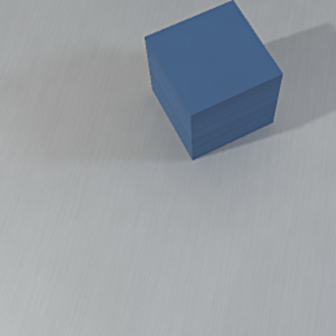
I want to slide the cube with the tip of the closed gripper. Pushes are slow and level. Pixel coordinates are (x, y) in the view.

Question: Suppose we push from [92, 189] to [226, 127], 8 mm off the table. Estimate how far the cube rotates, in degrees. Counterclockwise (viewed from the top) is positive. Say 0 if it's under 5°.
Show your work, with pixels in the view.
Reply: In the view, it goes mostly right.
The center of mass is at [212, 82]. Projected to the push's height, it's at [212, 96].
The push's line passes below the center of mass.
Pushing right, below the center of mass, turns it counterclockwise.
Answer: 30
